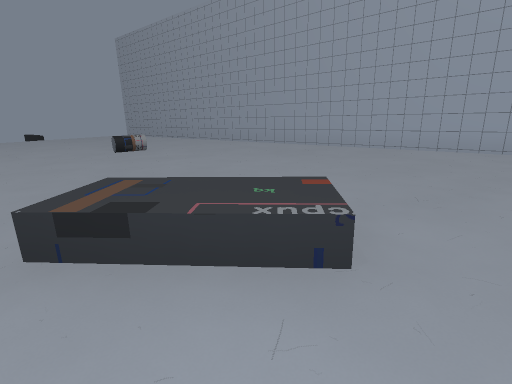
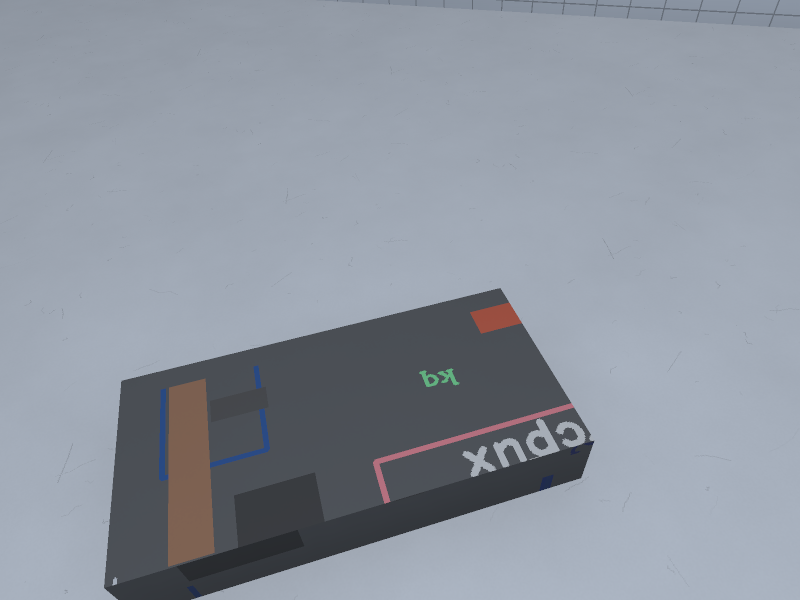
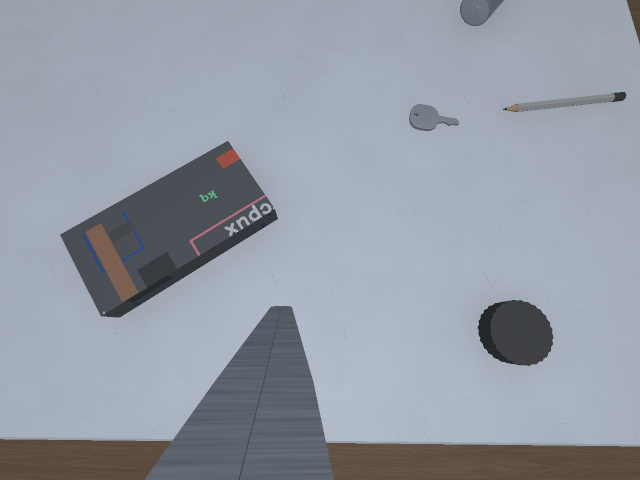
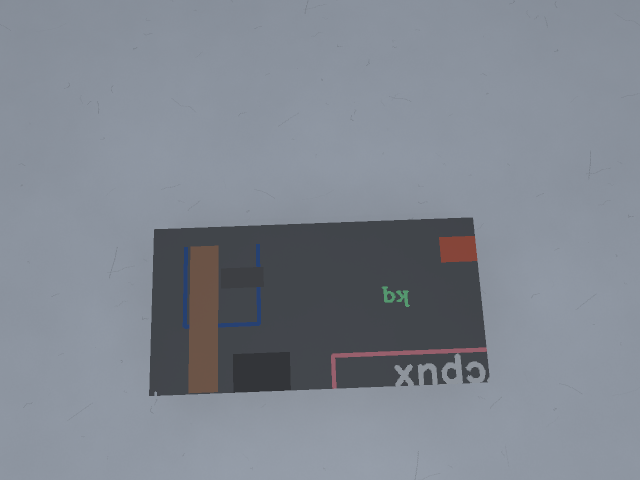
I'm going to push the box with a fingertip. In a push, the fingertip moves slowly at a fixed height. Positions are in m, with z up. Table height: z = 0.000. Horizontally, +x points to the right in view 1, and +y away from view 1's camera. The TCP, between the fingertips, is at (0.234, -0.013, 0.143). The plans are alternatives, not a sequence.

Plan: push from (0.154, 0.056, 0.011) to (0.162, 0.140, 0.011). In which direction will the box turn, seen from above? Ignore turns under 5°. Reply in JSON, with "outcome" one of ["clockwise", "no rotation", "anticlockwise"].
{"outcome": "clockwise"}

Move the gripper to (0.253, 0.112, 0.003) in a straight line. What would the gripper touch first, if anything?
The box

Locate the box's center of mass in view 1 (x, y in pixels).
(199, 212)

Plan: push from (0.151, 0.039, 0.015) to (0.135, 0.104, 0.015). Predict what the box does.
It slides, and turns clockwise by about 15° (seen from above).

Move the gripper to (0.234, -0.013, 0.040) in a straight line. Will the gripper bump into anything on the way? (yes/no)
no

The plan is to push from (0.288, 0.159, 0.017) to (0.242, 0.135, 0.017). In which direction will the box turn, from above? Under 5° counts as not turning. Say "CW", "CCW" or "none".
CW
